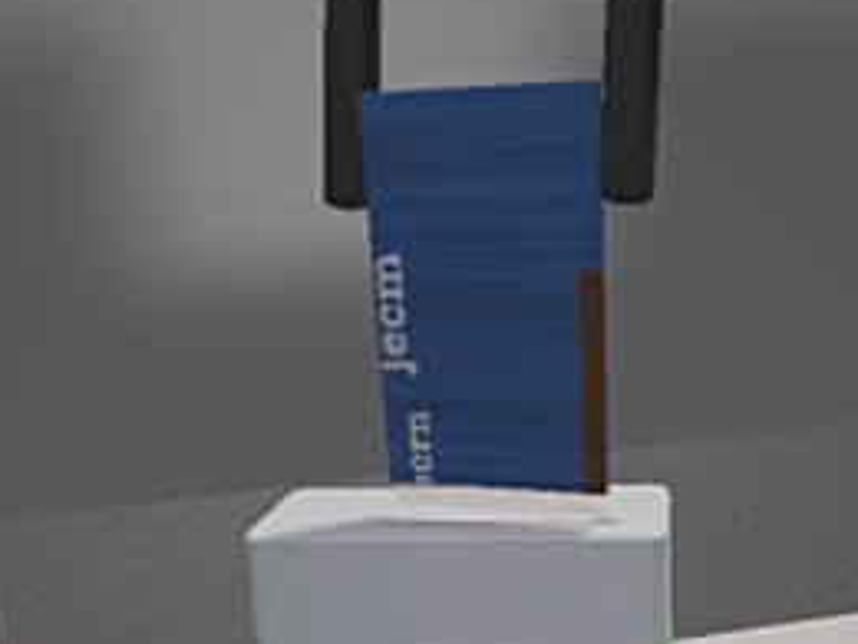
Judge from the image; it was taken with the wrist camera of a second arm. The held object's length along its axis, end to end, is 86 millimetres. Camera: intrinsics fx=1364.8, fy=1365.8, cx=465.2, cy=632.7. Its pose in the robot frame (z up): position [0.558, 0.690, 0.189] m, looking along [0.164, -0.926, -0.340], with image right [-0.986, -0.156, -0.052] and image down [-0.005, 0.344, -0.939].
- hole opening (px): [496, 523]
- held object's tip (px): [496, 488]
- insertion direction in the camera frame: [0.05, 0.94, 0.34]
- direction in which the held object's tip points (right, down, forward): [0.06, 0.92, 0.38]
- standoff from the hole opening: 7.7 mm
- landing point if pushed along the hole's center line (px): [497, 520]
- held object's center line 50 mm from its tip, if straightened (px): [485, 264]

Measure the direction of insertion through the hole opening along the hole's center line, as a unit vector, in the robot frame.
[0.00, 0.00, -1.00]

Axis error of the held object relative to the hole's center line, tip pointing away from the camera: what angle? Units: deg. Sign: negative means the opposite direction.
3

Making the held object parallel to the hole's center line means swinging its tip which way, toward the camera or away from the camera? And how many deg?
toward, 3°

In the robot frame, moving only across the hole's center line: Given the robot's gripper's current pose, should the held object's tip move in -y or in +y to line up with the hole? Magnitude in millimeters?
Hard to tell from this view: probably between 7.0 mm -y and 4.0 mm +y. A closer look or another angle would help.

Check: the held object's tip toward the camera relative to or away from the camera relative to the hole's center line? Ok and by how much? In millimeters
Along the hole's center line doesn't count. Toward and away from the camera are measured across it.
Can't tell exactly from this view: probably between 5.0 mm toward and 8.0 mm away. I'd look again from closer, or from another side.

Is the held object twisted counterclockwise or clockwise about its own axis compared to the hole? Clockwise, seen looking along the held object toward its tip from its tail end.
clockwise

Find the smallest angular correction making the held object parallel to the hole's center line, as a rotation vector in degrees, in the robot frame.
[3, 0, 0]
